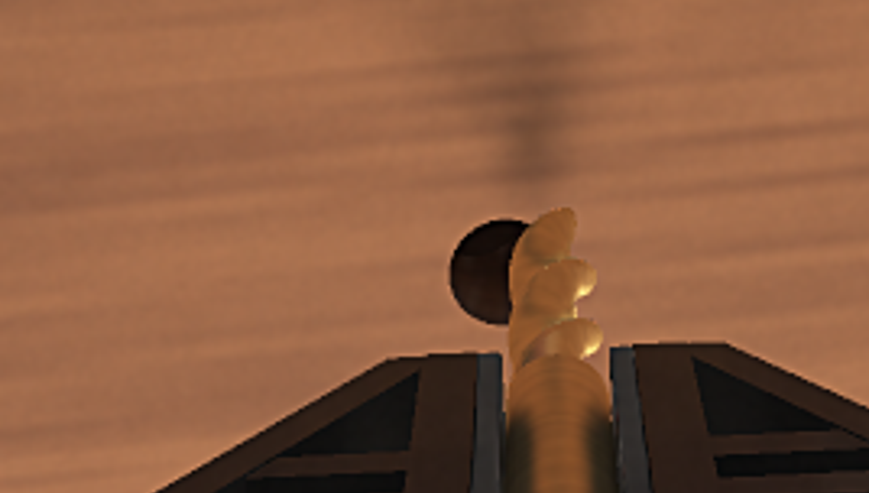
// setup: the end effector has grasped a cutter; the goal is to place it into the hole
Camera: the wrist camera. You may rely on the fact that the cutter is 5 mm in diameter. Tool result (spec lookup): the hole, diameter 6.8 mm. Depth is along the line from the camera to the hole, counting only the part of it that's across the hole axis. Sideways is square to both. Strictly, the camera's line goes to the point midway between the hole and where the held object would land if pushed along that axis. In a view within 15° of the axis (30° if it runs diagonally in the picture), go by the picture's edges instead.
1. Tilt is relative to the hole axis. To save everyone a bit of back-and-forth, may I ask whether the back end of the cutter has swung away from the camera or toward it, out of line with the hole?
Toward
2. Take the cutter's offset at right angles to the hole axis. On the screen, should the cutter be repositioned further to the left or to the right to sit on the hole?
It should be repositioned further to the left.
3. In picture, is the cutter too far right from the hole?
Yes
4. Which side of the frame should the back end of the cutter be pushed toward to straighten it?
Right
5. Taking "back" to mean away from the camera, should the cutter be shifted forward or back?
back
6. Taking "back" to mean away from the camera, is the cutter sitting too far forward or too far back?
too far forward
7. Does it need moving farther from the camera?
Yes.
